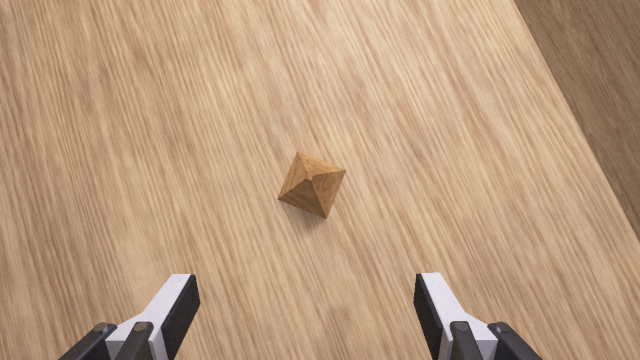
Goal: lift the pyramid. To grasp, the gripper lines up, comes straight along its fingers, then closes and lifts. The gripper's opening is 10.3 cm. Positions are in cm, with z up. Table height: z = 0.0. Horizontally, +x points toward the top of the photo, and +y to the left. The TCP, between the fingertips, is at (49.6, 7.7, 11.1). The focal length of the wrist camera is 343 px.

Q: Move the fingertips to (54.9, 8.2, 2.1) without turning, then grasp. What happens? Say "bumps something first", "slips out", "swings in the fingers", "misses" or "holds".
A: slips out
